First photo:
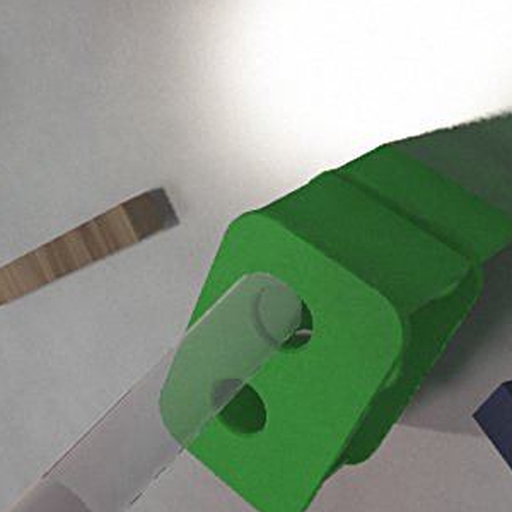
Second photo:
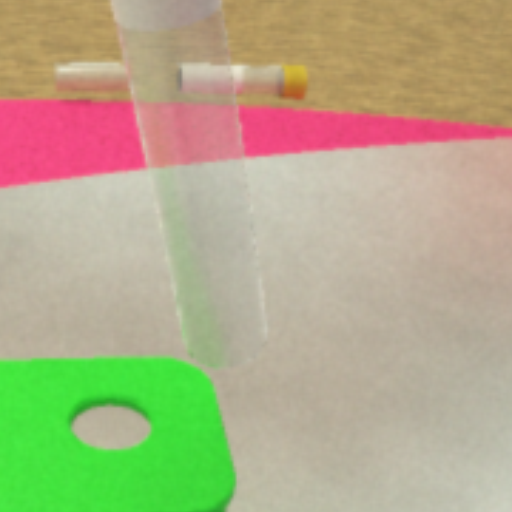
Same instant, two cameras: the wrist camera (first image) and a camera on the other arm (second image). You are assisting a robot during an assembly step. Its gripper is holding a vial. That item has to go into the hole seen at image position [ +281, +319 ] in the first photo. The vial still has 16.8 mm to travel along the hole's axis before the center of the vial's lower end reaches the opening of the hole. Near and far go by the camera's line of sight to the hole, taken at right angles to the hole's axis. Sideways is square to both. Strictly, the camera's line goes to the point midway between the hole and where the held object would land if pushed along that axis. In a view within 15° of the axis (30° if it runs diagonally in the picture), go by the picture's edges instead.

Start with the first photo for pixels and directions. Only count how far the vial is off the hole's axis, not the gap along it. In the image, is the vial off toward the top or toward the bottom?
Top

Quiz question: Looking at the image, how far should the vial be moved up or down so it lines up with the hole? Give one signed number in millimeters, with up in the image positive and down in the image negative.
-4 mm

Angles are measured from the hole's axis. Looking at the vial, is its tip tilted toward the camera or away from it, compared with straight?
toward

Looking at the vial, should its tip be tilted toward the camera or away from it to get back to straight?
away

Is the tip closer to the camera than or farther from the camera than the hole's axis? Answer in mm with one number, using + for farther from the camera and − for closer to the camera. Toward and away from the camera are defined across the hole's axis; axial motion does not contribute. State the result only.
-16

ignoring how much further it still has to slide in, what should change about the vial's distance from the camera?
make it farther

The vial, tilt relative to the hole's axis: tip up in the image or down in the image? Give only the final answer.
Up

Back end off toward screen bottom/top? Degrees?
Toward screen bottom, 11.3°
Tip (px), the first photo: (271, 299)
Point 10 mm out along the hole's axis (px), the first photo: (248, 339)
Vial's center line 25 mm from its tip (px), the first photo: (180, 393)
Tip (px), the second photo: (226, 341)
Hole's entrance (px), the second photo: (111, 420)
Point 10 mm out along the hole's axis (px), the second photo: (113, 368)
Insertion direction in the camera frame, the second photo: [-0.04, 0.77, 0.63]
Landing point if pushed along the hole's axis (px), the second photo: (216, 431)
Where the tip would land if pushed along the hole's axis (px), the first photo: (328, 264)
